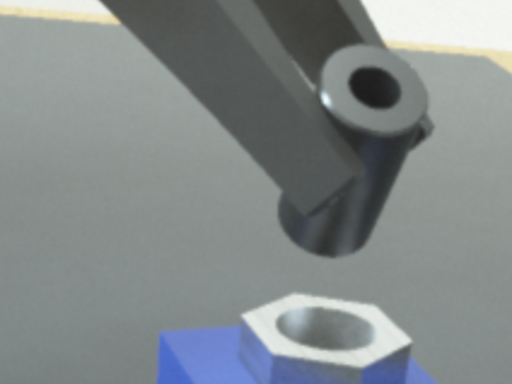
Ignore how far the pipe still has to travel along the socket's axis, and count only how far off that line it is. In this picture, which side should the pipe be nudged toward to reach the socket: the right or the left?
It should be nudged toward the right.
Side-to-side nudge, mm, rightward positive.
3.4 mm
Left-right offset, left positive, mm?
3.4 mm
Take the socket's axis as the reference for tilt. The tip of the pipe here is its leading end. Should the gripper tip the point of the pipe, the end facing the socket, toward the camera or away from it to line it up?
Toward the camera
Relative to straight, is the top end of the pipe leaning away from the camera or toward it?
It leans 35 degrees toward the camera.
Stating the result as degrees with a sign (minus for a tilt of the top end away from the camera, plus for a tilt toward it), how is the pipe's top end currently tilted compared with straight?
+35°
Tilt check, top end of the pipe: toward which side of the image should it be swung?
Left
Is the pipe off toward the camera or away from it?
away
